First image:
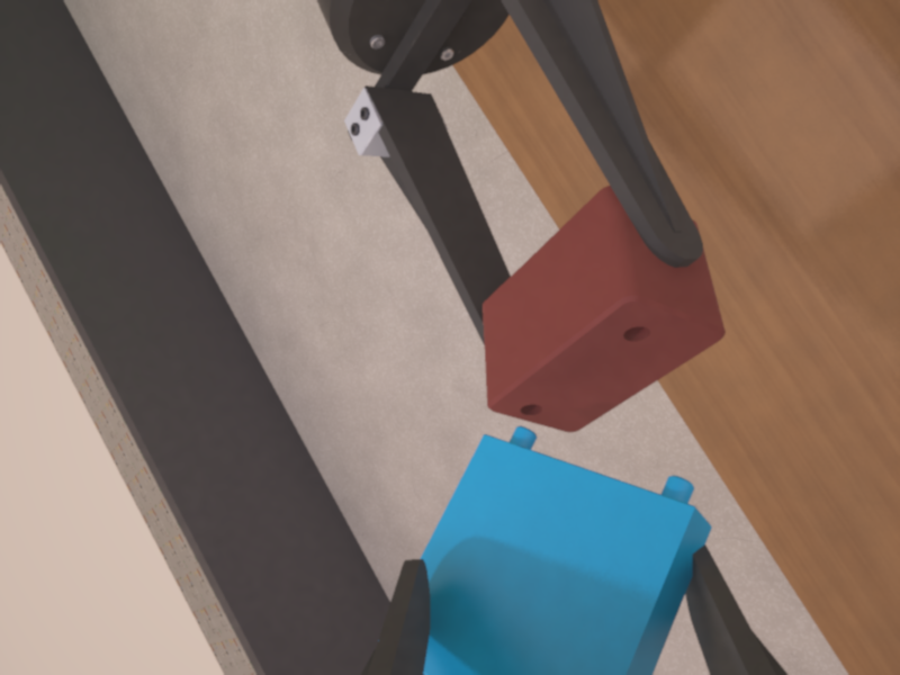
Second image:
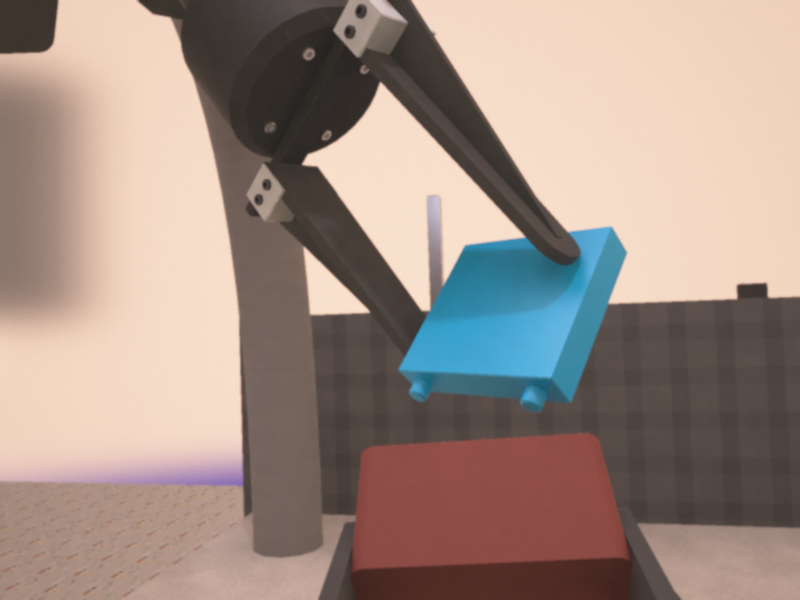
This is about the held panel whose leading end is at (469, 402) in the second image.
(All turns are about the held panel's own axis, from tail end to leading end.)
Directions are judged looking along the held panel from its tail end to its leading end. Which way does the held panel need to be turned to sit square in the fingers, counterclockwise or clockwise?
clockwise
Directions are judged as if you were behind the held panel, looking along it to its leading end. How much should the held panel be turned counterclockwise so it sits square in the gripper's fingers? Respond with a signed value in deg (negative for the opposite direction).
-27.9
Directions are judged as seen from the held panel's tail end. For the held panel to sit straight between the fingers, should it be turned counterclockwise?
no
